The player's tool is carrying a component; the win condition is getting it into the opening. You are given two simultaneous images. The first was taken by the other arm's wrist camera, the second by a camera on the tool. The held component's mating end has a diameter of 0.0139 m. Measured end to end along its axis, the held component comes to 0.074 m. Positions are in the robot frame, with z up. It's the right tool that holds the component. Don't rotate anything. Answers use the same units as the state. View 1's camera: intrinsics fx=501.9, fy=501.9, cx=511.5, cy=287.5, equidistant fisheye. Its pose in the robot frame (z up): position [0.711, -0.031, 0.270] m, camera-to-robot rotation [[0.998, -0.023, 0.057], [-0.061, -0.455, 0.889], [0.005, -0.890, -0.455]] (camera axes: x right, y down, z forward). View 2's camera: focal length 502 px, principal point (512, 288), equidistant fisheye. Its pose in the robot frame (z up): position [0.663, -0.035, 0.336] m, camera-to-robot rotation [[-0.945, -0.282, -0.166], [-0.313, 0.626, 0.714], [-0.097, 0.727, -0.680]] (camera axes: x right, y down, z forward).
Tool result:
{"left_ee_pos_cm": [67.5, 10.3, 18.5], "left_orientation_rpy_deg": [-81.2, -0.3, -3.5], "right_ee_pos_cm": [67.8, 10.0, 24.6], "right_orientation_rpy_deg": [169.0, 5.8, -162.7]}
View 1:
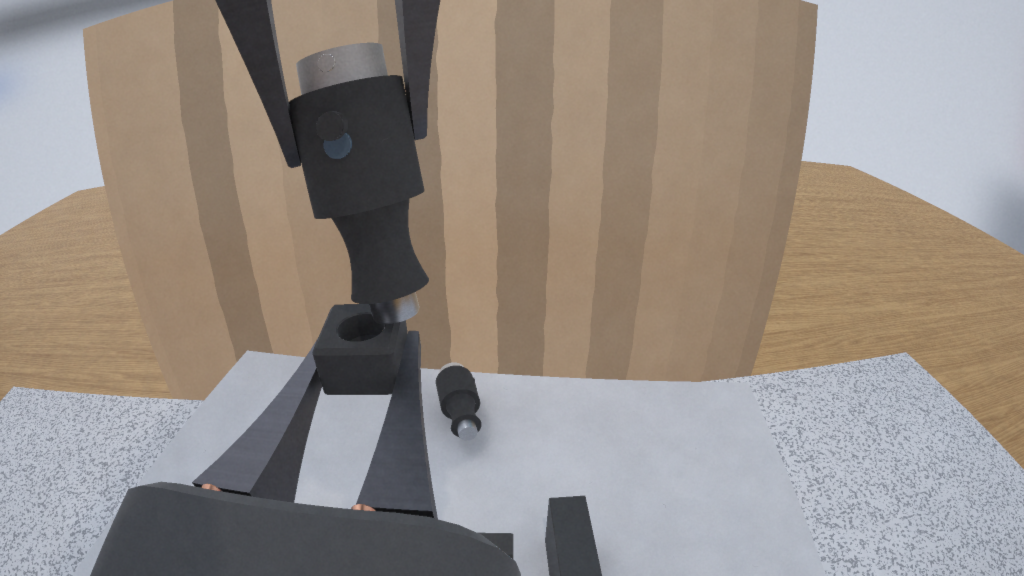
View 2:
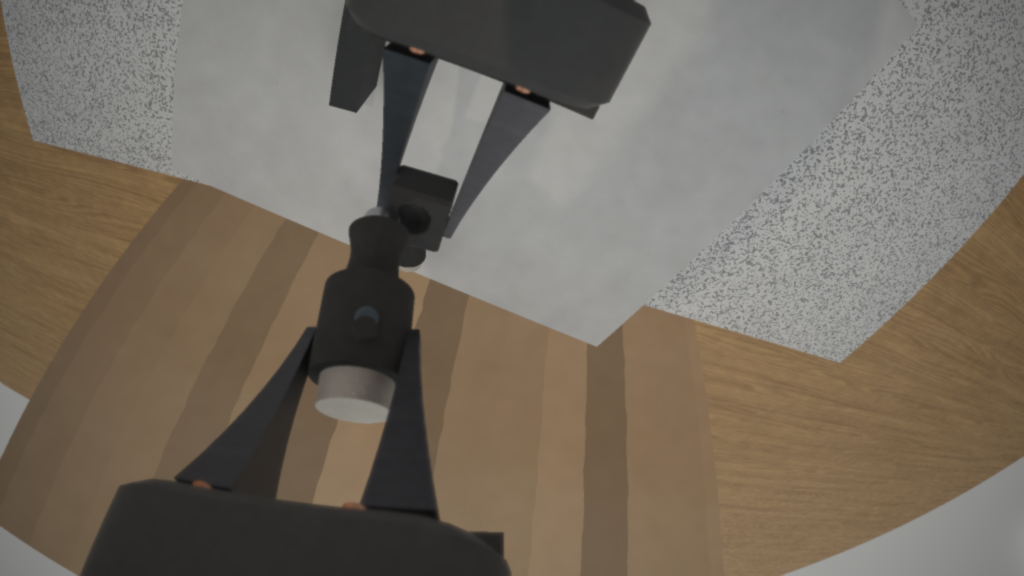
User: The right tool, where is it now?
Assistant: [67.8, 10.0, 24.6]
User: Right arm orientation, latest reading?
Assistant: [169.0, 5.8, -162.7]
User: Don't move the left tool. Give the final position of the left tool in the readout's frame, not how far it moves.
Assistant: [67.5, 10.3, 18.5]
